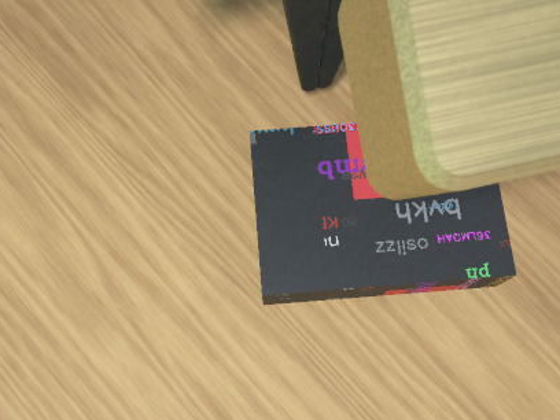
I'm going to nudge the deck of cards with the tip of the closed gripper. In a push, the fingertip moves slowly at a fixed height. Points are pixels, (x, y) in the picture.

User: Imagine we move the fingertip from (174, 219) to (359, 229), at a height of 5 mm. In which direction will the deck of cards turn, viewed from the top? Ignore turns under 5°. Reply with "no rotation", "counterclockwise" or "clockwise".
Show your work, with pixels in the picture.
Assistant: In the picture, it goes mostly right.
The center of mass is at (373, 209). Projected to the push's height, it's at (371, 213).
The push's line passes below the center of mass.
Pushing right, below the center of mass, turns it counterclockwise.
Answer: counterclockwise
